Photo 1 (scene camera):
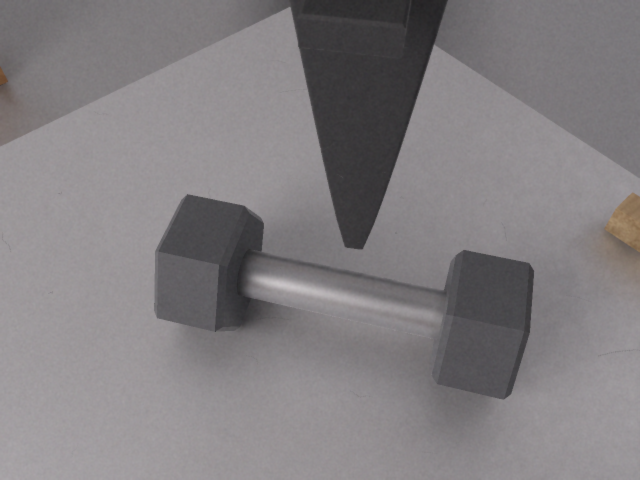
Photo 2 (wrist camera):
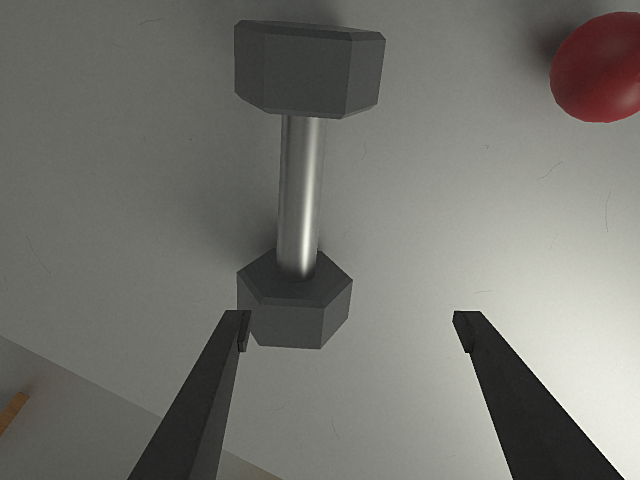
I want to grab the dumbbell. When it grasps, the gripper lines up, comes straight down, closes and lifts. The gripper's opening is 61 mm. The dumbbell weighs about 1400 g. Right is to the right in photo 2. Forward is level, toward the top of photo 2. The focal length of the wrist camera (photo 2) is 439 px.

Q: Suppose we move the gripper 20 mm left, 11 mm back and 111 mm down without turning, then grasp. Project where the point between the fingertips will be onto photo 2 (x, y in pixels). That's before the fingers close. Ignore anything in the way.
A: [301, 203]

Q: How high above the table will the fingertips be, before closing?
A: 40 mm

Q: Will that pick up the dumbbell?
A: No.
